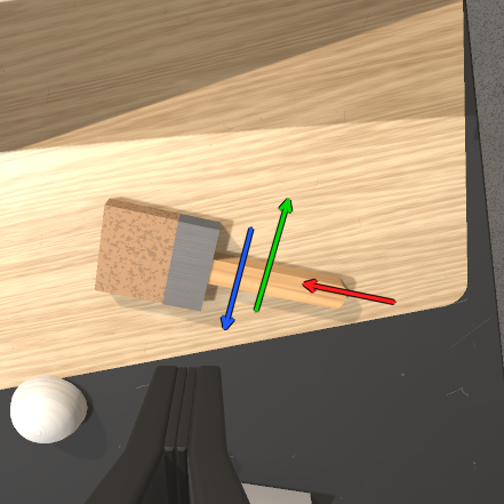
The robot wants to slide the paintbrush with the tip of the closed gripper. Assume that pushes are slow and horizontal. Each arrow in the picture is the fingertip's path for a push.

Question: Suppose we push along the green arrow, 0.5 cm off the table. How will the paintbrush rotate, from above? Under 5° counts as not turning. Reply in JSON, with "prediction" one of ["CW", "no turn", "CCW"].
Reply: {"prediction": "CCW"}

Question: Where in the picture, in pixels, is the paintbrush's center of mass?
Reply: [198, 265]

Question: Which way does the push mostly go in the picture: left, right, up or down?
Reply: up

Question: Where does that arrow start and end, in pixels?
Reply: From [256, 309] to [288, 200]
